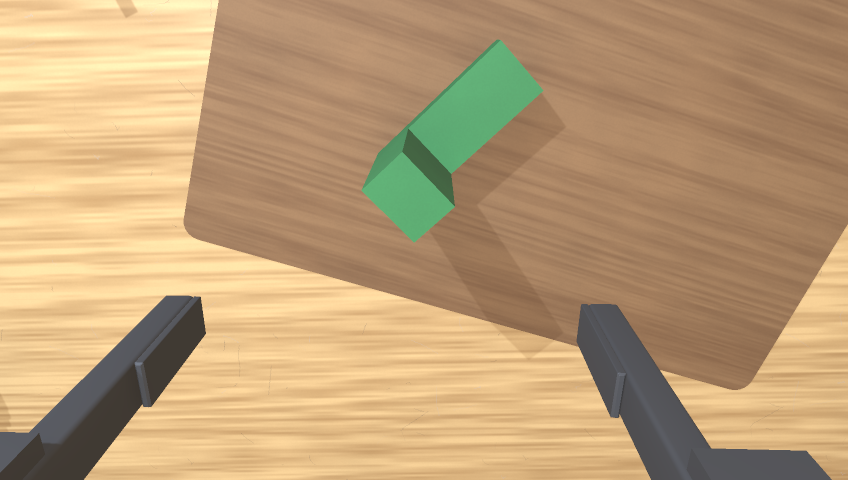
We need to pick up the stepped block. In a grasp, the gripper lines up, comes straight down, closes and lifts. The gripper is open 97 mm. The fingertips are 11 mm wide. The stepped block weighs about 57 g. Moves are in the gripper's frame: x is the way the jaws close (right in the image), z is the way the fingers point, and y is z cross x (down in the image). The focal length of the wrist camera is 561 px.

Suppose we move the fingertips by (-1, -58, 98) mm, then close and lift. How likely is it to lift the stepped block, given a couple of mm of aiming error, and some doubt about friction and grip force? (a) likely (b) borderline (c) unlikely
c

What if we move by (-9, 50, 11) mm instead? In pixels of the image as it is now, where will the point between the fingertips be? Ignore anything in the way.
(366, 444)

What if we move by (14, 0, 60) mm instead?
(440, 238)
